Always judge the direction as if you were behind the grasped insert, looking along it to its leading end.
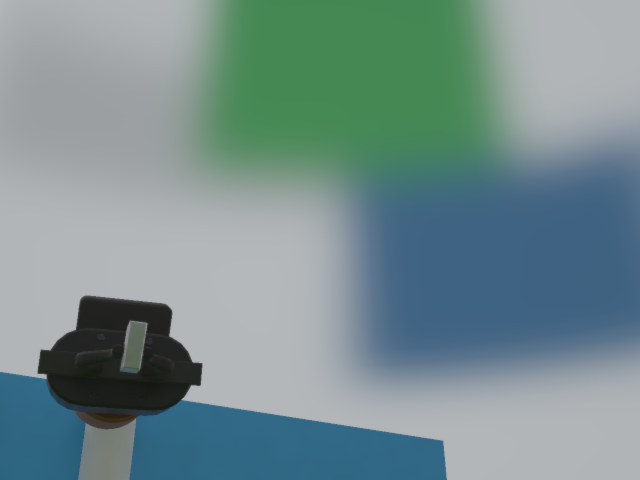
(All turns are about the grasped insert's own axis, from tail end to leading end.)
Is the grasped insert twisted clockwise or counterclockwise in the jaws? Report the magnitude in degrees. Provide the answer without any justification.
3 degrees counterclockwise
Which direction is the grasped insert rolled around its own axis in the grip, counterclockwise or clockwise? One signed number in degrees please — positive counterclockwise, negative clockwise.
3
